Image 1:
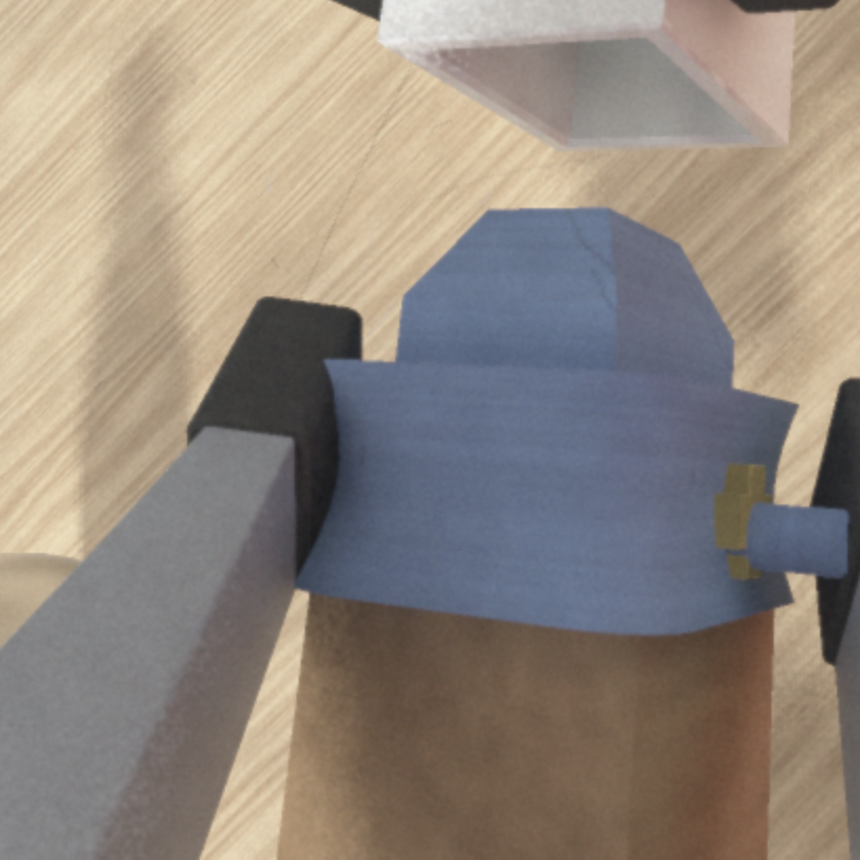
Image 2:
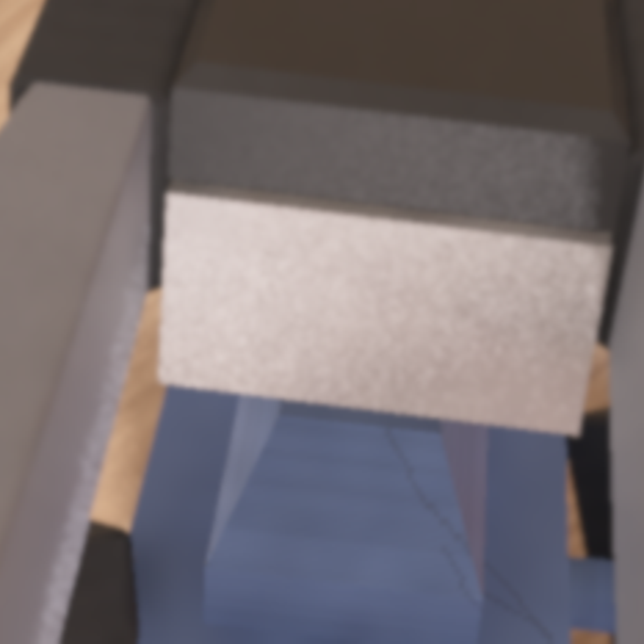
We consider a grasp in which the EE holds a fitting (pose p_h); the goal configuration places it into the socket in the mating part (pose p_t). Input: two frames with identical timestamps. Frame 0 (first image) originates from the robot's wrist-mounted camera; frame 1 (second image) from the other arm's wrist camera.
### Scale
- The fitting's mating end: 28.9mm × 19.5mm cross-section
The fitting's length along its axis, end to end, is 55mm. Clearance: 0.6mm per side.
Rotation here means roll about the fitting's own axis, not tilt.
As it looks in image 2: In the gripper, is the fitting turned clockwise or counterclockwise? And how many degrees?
Clockwise, 25°

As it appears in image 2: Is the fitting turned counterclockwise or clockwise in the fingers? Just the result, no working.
Clockwise

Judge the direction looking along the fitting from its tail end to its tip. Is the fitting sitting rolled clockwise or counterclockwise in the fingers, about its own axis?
Counterclockwise

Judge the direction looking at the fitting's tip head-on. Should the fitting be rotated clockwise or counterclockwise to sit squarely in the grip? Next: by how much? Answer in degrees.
Counterclockwise, 25°
